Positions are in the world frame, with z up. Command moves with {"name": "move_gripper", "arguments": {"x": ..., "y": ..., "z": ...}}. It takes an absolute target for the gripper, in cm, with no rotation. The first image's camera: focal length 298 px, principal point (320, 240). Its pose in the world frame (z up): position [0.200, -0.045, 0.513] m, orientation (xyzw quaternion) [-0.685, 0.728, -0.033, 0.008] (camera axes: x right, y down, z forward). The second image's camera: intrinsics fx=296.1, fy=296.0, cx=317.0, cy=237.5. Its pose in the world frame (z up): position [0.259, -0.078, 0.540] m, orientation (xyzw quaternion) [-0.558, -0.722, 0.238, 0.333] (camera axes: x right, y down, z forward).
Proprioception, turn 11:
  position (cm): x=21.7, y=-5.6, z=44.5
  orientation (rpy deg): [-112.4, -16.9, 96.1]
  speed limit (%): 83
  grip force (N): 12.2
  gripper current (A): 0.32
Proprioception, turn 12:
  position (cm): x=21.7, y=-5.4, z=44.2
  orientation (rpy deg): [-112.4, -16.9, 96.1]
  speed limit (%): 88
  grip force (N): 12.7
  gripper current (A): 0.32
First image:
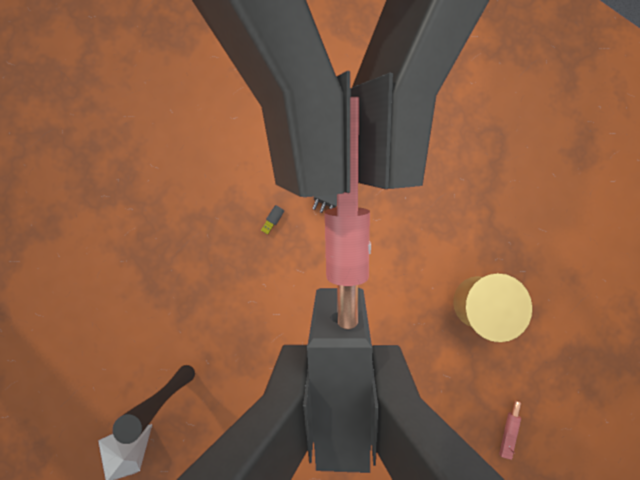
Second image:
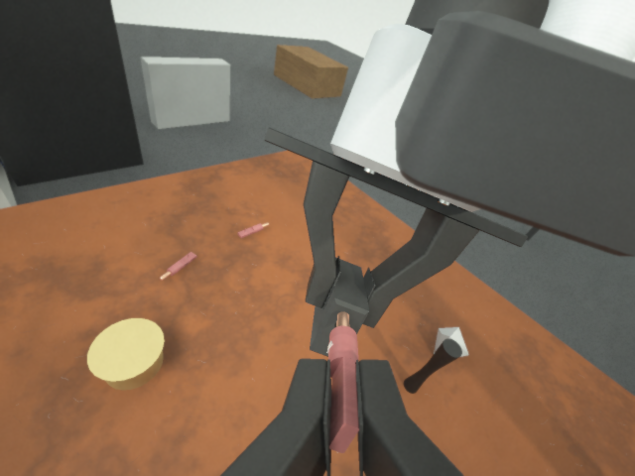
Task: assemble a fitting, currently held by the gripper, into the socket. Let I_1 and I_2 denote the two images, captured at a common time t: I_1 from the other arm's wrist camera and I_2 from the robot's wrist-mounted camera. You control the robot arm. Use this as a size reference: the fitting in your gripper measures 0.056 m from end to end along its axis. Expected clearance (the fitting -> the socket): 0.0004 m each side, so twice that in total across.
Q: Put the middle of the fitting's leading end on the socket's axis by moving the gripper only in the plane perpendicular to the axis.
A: {"name": "move_gripper", "arguments": {"x": 22.0, "y": -5.3, "z": 43.6}}
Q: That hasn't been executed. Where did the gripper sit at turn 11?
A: x=21.7, y=-5.6, z=44.5
